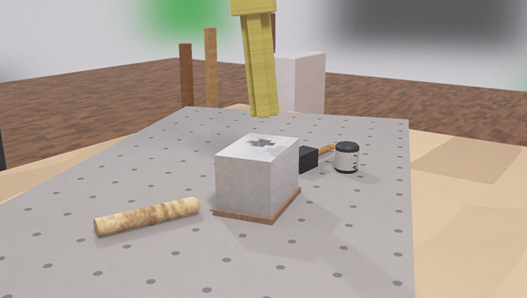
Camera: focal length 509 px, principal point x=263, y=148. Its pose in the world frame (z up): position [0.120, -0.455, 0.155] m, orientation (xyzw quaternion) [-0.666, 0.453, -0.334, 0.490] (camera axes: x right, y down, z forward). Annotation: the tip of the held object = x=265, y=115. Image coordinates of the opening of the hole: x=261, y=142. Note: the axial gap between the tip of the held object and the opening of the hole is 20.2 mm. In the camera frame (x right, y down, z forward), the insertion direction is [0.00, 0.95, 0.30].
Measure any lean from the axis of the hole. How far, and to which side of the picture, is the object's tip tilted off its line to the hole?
6° to the right
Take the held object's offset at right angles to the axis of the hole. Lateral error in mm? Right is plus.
3.0 mm
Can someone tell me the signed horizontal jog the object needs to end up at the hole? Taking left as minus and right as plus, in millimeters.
-3.0 mm
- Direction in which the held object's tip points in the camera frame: [0.10, 0.96, 0.26]
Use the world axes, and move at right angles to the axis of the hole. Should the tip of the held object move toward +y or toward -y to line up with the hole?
+y
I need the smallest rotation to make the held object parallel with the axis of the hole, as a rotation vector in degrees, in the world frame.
[6, 0, 0]
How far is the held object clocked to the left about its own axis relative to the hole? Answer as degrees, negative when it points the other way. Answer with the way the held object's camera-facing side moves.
-14
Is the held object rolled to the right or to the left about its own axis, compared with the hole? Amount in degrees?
Right, 14°
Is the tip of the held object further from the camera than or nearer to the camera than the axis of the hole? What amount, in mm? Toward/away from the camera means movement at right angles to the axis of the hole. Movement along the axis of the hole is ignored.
Hard to tell from this view: probably between 4.0 mm nearer and 7.0 mm further. I'd look again from closer, or from another side.
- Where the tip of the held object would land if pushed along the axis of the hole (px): x=265, y=141
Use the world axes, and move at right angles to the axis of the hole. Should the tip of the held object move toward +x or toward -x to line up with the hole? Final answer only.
-x
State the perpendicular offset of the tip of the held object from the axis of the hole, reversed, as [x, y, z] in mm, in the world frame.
[-4.1, 1.6, 0.0]
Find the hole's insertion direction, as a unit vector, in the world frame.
[0.00, 0.00, -1.00]
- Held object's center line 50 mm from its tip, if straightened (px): x=265, y=48
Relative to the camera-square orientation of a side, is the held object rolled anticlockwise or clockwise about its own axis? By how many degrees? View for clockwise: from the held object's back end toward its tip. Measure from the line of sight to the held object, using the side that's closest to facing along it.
Clockwise, 8°
